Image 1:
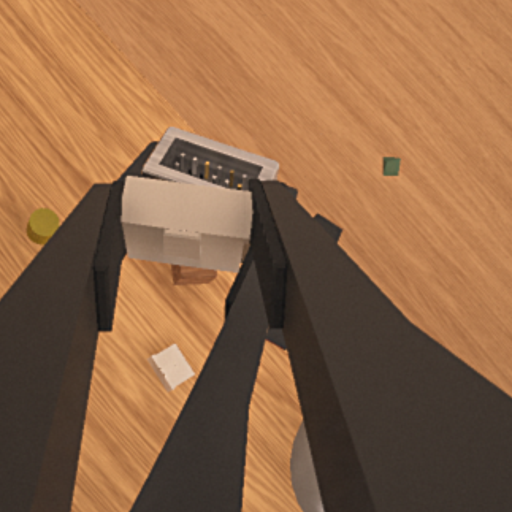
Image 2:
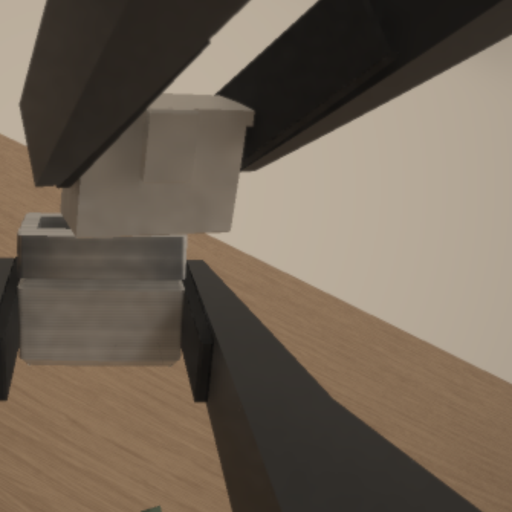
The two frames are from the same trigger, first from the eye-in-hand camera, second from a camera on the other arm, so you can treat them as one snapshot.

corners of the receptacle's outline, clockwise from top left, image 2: (40, 216), (162, 217), (167, 229), (36, 228)
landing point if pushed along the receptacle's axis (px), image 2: (143, 267)

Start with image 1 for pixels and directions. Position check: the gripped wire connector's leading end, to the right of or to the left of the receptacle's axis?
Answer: left
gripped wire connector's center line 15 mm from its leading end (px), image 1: (186, 210)

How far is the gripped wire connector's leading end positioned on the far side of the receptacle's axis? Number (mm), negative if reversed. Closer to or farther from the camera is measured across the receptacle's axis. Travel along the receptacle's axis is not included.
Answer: -25.0

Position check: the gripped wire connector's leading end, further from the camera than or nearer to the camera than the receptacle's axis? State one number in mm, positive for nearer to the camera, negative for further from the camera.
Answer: 25.0

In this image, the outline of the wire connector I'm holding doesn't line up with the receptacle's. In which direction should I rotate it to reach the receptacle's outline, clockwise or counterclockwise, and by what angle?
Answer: Clockwise, 16.0°.

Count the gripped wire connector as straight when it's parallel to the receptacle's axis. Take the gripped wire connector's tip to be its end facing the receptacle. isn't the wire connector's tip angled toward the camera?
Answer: no

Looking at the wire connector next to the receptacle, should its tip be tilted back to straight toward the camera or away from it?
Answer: Its tip should be tilted back toward the camera.
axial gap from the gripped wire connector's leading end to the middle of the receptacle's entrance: 6.0 mm
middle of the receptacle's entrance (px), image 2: (101, 222)
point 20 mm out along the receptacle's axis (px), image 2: (103, 104)
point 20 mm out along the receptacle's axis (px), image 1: (213, 101)

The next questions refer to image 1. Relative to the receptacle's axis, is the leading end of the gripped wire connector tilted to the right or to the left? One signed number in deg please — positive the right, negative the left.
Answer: -0.4
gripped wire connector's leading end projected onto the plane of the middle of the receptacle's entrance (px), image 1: (186, 262)
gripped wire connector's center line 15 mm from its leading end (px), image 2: (157, 112)

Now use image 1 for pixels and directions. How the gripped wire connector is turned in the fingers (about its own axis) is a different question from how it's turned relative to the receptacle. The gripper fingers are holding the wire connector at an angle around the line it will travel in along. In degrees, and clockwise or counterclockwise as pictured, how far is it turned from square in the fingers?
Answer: 9.6 degrees, clockwise
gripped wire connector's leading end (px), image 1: (186, 245)
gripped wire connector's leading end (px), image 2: (145, 223)
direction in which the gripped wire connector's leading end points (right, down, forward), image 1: [0.03, 0.58, 0.81]
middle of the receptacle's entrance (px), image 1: (211, 165)

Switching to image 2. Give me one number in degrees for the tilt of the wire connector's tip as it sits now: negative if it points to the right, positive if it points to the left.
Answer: +4.2°

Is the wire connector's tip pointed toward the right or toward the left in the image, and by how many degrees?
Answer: Toward the left, 4.2°
